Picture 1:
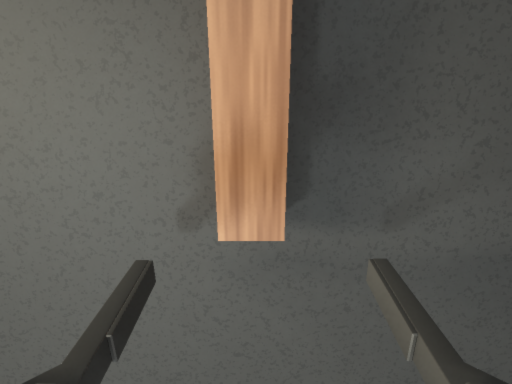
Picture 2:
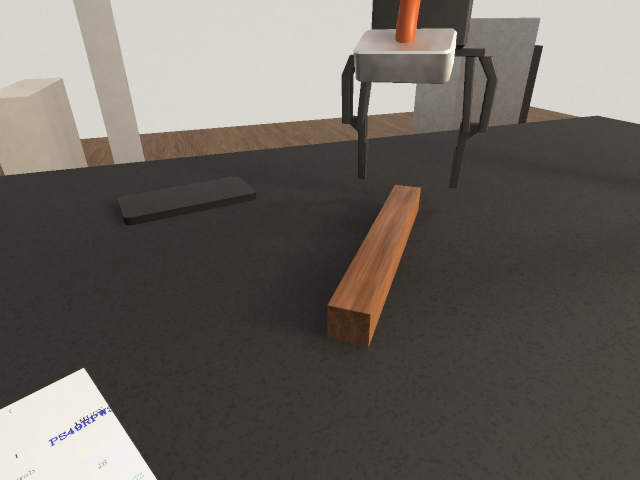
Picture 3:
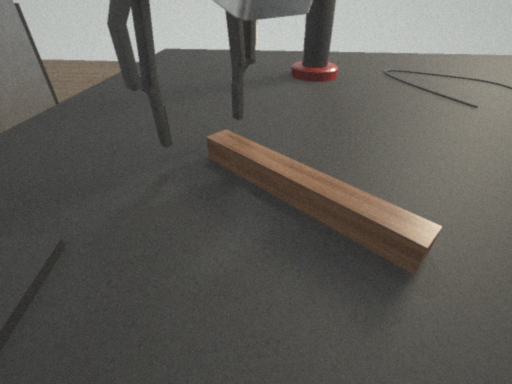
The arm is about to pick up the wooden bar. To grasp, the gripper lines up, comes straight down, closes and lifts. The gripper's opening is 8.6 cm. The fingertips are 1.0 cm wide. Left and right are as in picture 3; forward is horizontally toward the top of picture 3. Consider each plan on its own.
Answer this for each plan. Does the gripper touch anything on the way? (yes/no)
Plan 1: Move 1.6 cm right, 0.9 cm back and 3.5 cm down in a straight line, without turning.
yes
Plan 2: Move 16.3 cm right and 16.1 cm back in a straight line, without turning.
no
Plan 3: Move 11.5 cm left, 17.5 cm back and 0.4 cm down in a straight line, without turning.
yes
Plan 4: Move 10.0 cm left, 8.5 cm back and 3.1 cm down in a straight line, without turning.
yes
